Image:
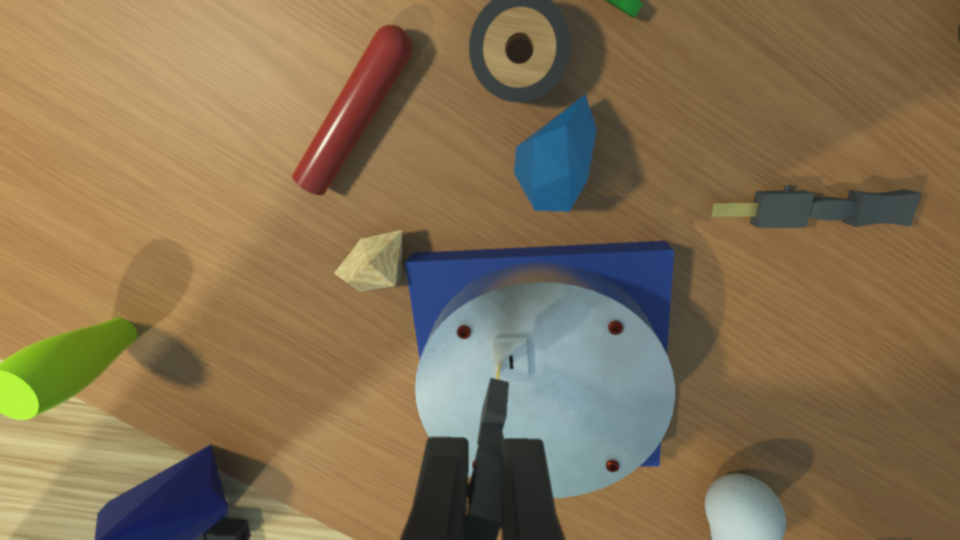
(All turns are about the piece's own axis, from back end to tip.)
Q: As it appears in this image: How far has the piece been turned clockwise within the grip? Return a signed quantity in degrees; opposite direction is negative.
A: +12
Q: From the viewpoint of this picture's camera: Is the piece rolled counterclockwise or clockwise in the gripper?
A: clockwise
